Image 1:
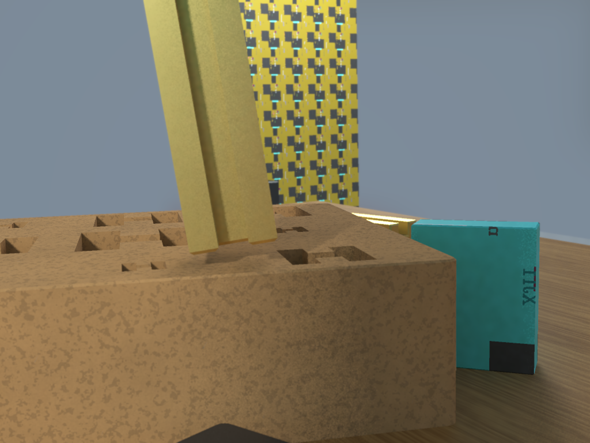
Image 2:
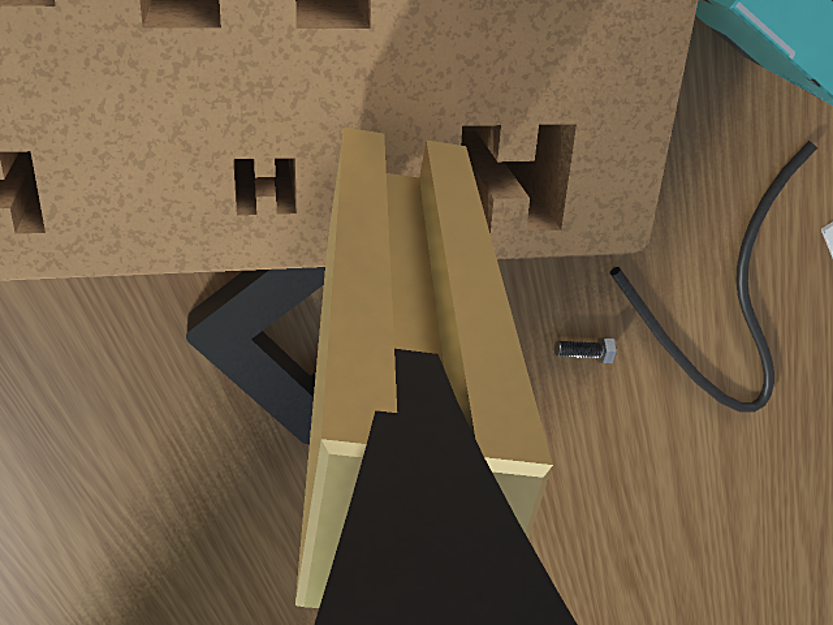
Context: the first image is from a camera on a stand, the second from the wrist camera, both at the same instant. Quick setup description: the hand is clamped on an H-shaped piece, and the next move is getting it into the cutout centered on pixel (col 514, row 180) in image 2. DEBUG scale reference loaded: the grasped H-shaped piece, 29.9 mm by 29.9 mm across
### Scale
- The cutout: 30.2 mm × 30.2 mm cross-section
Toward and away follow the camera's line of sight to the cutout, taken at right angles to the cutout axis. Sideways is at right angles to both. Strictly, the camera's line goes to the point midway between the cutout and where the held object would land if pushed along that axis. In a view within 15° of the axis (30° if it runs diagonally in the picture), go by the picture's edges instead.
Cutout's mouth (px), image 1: (324, 254)
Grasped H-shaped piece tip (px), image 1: (234, 241)
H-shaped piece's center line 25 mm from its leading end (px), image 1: (222, 171)
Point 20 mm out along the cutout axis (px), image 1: (323, 199)
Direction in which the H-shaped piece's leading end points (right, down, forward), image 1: [0.16, 0.98, 0.16]
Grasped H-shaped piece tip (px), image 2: (395, 192)
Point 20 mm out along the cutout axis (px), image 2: (536, 212)
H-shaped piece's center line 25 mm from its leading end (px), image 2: (397, 235)
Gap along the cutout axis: 6.8 mm
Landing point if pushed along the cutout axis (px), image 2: (390, 181)
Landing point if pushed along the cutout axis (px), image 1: (234, 260)
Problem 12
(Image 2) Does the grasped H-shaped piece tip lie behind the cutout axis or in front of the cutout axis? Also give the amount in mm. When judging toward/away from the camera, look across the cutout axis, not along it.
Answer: 17.2 mm in front
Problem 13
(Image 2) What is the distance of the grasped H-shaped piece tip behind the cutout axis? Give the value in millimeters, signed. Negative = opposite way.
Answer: -17.2
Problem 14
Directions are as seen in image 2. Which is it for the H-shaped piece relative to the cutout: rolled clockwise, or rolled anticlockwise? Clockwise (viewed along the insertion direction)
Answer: Clockwise
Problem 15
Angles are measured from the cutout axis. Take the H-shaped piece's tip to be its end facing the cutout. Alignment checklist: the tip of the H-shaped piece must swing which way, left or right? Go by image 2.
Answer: left
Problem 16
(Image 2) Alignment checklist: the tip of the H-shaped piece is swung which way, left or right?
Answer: right
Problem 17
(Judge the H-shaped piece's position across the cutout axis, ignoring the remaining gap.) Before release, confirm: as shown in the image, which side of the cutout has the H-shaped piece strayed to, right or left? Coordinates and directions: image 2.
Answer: Left
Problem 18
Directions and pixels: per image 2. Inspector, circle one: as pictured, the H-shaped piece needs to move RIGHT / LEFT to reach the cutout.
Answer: Right
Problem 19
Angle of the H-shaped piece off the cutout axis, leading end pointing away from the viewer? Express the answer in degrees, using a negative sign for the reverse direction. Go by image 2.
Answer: 4
